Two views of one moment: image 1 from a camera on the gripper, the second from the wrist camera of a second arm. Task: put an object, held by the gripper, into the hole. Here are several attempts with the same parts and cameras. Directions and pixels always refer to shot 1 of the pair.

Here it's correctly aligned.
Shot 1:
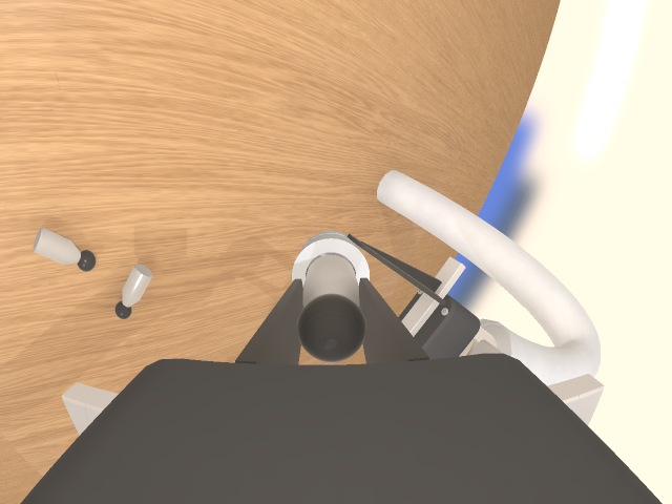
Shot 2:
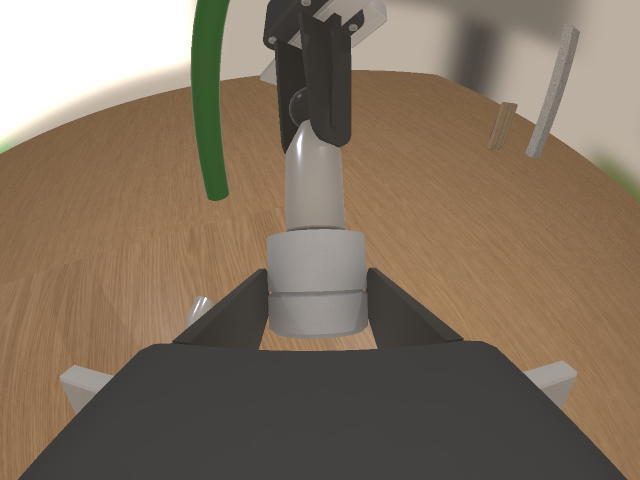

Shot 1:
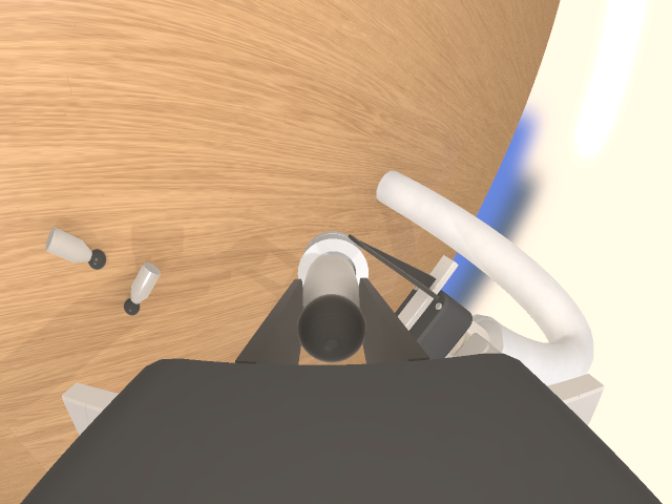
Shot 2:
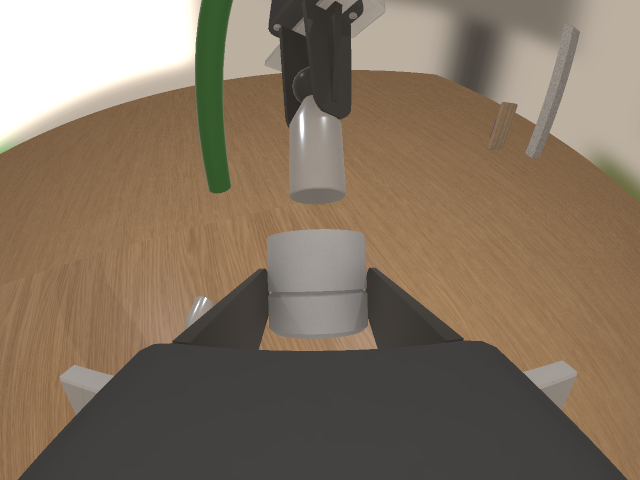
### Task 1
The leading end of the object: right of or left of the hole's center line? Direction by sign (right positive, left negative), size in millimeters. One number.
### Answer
-1

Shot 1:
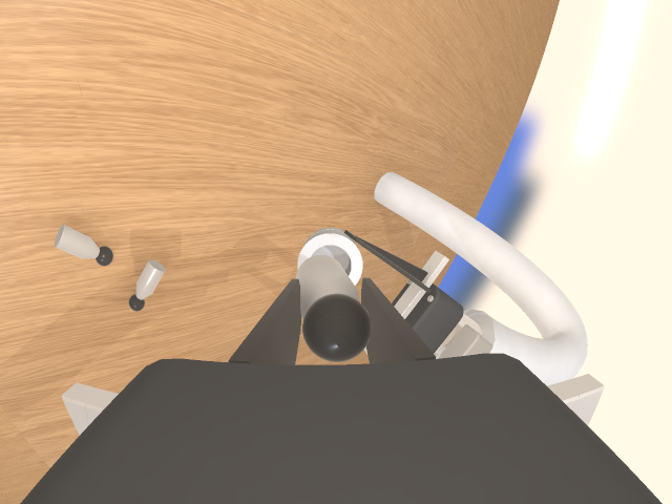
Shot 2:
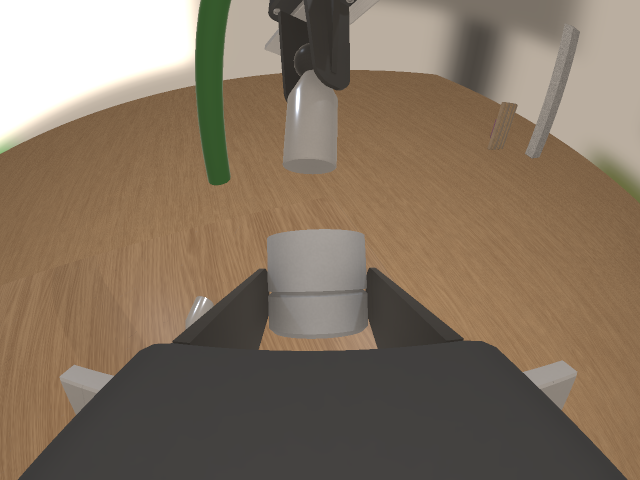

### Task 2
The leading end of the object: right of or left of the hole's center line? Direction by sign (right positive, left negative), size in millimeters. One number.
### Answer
-5
